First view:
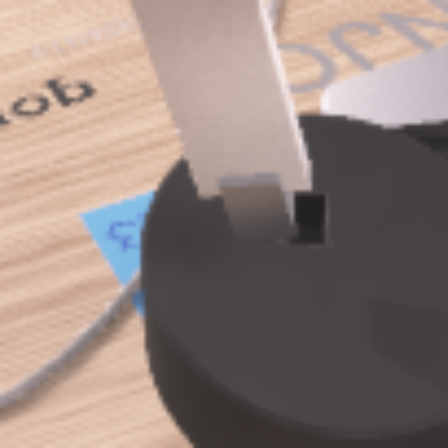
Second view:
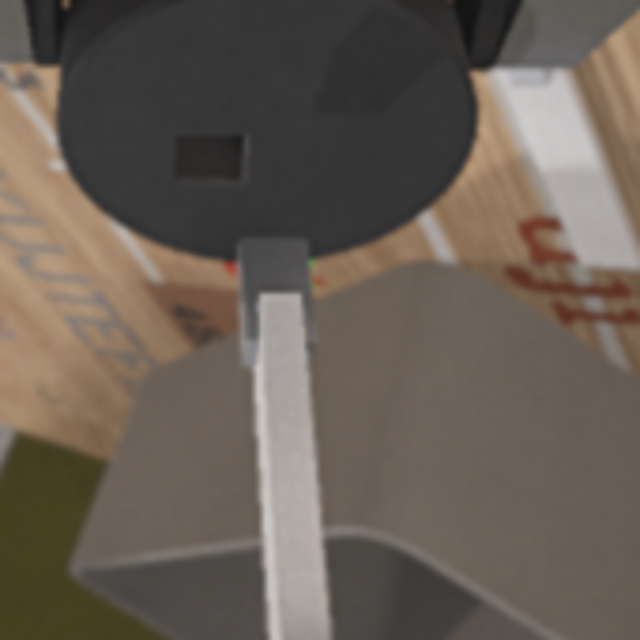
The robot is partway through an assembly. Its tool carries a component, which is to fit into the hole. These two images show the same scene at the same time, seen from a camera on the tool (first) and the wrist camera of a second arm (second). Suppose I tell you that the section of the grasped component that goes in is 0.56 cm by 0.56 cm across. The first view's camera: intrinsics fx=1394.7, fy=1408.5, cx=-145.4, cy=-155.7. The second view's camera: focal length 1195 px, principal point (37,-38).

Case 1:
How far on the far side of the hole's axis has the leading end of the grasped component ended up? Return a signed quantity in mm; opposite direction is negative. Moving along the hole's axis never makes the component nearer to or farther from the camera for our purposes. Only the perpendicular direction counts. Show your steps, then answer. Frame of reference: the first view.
The first view: leading end at (265,215), hole at (295,216)
The second view: leading end at (271,251), hole at (210,160)
Let g be the gap along the axis, d the offset away from the first view's camera, and s the offset to the right in the first view
s ≈ -2.9 mm
In the first view it looks -0.3 mm out along the axis: 0.57 g + 0.82 d + 0.01 s = -0.3
In the second view it looks 7.9 mm out along the axis: 0.75 g - 0.09 d - 0.65 s = 7.9
Solving: g = 7.4 mm, d = -5.5 mm
=> -5.5
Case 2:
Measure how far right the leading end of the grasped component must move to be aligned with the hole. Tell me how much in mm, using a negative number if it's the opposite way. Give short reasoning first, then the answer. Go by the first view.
Leading end at (265,215), hole at (295,216)
Gap along the axis ≈ 7.3 mm
Pushed straight in, it lands at (264,258)
Its miss has a component of 29.6 px left
Scale that way ≈ 10.27 px/mm
Offset = 29.6 / 10.27 = 2.9 mm
=> 2.9
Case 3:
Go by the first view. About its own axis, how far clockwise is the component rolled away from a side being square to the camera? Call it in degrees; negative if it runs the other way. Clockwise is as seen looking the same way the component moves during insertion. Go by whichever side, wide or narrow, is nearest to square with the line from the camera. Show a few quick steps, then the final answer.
Across its leading end, its midline runs from (236,217) to (295,213)
Square to the camera, that would run from (237,222) to (294,208)
So it's rolled about 13° clockwise
=> 13
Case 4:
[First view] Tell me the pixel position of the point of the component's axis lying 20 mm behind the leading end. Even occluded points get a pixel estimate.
(224,86)
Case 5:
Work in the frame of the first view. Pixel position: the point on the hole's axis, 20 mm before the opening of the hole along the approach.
(303,92)
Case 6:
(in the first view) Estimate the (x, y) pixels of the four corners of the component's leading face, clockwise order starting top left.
(235,193), (293,189), (296,239), (237,242)
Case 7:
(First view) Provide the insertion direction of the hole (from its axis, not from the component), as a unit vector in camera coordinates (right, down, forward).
[0.17, 0.75, 0.64]
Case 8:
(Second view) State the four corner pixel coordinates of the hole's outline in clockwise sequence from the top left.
(177,137), (245,138), (242,182), (176,181)
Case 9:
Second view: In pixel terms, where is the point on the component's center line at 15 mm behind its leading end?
(284,428)
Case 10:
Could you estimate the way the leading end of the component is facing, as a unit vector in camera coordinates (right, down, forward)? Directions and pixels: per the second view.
[0.06, -0.78, 0.63]
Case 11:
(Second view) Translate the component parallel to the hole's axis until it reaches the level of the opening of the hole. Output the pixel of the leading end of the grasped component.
(266,185)
